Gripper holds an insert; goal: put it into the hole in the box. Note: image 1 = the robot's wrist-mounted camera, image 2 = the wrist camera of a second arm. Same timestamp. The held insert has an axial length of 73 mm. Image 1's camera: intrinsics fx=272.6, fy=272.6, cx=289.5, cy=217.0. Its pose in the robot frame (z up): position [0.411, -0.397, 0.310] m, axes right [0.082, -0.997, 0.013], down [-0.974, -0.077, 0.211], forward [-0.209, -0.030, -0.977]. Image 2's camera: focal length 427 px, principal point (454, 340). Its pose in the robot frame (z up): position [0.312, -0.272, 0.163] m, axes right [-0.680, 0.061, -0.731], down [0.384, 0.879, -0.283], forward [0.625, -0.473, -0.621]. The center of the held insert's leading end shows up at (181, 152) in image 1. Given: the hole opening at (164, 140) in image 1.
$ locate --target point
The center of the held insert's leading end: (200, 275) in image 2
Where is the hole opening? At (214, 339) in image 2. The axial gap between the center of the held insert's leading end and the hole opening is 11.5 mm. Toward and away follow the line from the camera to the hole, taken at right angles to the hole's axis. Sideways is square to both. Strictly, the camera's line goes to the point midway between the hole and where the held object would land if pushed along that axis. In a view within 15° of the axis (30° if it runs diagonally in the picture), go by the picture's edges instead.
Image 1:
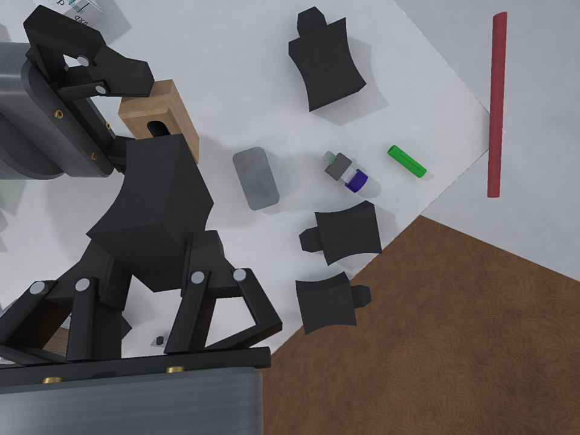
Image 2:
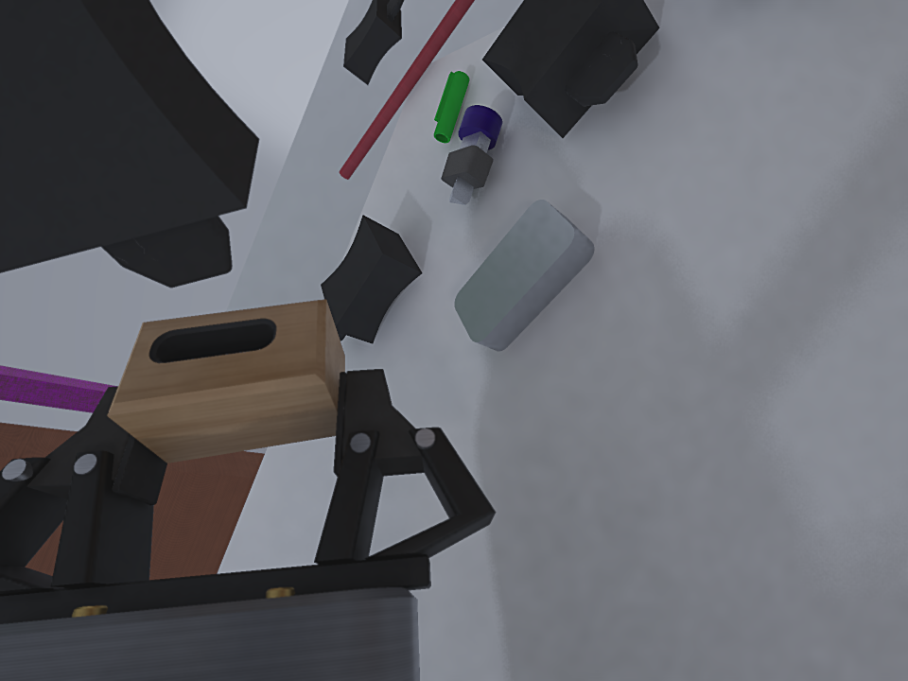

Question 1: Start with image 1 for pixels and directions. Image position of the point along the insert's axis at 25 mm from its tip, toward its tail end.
(174, 182)
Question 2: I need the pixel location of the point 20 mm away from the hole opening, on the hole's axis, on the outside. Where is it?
(161, 166)
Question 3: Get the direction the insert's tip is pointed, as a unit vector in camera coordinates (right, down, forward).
[-0.12, -0.77, 0.63]
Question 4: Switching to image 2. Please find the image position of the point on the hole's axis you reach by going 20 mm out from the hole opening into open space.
(171, 278)
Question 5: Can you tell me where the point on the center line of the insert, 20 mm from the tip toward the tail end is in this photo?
(137, 204)
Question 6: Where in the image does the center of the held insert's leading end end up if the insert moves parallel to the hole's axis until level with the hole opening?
(221, 309)
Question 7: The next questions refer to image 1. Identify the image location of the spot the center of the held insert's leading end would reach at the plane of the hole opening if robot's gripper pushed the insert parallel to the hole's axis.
(182, 137)
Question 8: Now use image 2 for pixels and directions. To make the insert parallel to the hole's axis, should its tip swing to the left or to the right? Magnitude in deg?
Left, 9°
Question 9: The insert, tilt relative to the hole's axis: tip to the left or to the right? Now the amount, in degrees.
Right, 9°
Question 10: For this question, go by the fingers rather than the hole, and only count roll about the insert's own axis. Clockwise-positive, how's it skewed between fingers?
-6°
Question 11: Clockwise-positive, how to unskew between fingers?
+6°
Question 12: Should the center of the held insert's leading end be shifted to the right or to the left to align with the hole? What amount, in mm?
Left, 5.2 mm
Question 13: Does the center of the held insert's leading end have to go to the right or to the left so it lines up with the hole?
Left
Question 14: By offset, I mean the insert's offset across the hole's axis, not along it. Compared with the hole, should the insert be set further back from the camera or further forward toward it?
Further forward
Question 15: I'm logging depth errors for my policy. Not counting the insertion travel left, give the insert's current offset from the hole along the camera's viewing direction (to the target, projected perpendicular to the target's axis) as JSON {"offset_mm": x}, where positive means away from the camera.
{"offset_mm": 8.9}
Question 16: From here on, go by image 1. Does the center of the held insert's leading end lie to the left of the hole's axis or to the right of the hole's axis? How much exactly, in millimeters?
Right, 9.2 mm
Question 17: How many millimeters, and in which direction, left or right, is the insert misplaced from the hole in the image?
9.2 mm, right
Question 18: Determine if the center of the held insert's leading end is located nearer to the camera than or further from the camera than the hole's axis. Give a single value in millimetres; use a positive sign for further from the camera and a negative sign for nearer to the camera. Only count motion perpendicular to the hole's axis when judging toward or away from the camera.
-4.5
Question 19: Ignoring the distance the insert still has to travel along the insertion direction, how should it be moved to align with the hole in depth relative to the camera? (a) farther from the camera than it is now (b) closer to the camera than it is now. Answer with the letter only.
a
